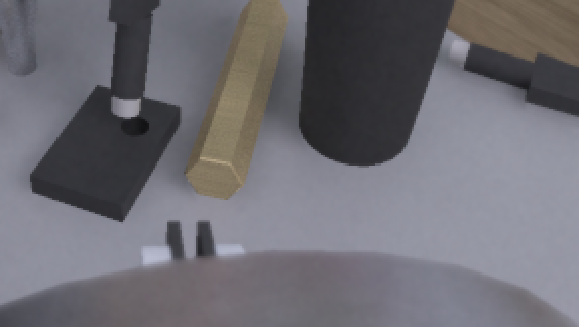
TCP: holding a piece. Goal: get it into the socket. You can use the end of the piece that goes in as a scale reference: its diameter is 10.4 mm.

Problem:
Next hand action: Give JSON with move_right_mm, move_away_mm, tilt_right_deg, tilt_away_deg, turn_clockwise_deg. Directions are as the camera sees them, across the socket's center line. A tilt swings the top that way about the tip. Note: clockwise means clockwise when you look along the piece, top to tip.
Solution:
{"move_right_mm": 3.5, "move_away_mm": -0.9, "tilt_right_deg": -6, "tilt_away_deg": -15, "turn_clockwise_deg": 0}
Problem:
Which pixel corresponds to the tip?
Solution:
(125, 111)
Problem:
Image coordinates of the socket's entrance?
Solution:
(135, 126)
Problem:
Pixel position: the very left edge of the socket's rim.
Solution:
(120, 126)
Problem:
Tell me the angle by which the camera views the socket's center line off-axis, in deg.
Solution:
47.3 degrees
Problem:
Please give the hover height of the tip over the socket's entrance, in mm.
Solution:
6.7 mm
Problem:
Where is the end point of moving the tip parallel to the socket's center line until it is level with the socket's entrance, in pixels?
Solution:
(125, 125)
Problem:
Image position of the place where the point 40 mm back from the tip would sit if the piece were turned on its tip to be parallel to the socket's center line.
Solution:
(122, 22)
